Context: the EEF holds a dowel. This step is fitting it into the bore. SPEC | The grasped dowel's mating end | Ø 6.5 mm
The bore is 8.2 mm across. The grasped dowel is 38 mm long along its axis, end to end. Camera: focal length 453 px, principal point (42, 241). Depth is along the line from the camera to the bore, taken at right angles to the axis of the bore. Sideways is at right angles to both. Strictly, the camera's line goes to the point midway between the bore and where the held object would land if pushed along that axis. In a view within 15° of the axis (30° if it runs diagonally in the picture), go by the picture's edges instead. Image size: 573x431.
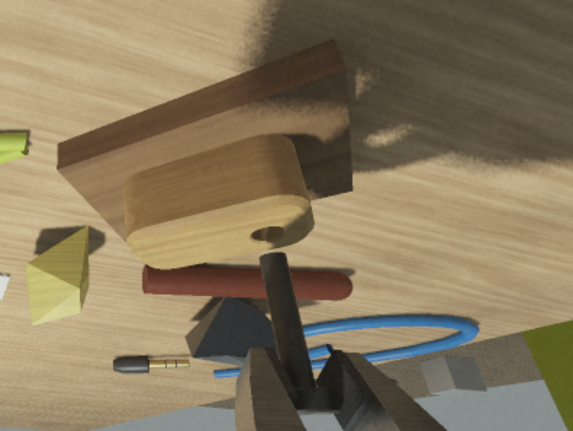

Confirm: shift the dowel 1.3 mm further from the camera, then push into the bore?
No. That move goes the wrong way. Swing the dowel's back end 6° nearer to the camera, pivoting on its tip. Move the dowel 1.3 mm nearer to the camera. Then slide it straight in.
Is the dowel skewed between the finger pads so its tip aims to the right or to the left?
left
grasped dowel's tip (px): (272, 256)
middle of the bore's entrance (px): (268, 235)
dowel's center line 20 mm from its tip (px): (288, 333)
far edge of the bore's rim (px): (269, 241)
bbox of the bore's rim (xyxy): [251, 227, 285, 242]
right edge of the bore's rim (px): (285, 231)
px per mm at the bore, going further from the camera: 1.7
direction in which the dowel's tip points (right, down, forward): [0.00, -0.92, 0.39]
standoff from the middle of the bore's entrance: 5.7 mm
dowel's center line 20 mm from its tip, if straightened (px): (289, 331)
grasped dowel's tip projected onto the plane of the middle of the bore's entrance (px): (268, 237)
